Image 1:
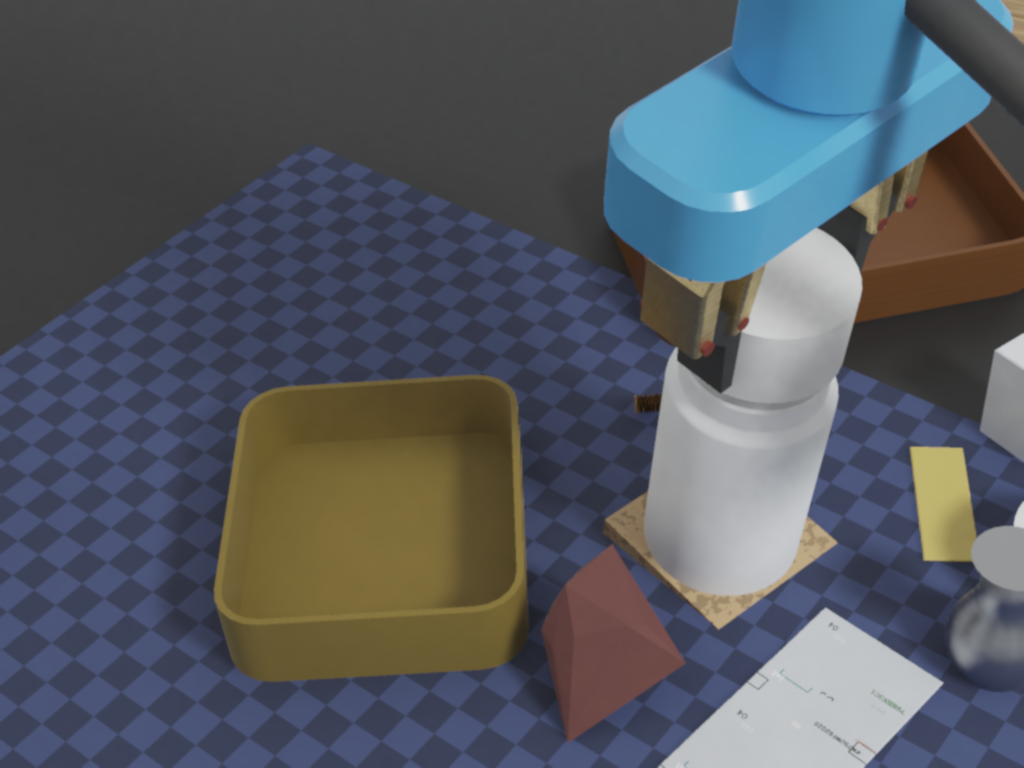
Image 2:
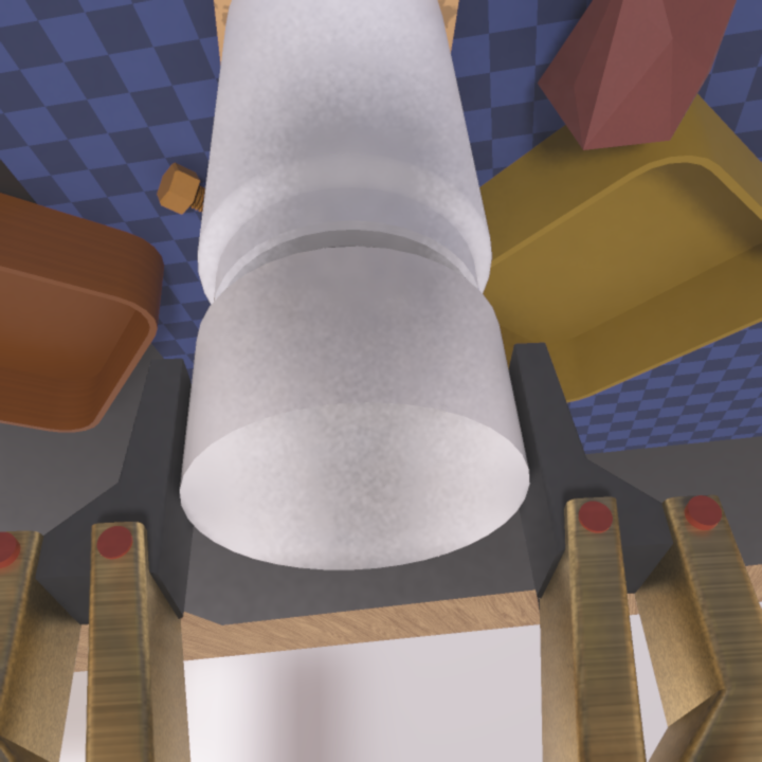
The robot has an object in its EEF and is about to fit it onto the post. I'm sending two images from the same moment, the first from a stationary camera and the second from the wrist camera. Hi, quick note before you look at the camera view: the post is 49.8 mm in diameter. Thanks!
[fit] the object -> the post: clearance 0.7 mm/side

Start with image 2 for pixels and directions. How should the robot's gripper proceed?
It's lined up and straight, so slide it straight on.
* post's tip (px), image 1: (757, 354)
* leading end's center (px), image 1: (759, 340)
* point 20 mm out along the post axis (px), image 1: (766, 312)
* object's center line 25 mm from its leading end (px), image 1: (771, 285)
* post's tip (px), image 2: (349, 326)
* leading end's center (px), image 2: (350, 356)
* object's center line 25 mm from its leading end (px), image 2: (355, 477)
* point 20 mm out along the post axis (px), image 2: (353, 415)
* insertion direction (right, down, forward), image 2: [-0.06, -0.80, 0.60]
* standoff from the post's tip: 6.8 mm
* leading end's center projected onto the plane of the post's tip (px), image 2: (349, 327)
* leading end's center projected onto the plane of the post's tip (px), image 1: (756, 354)
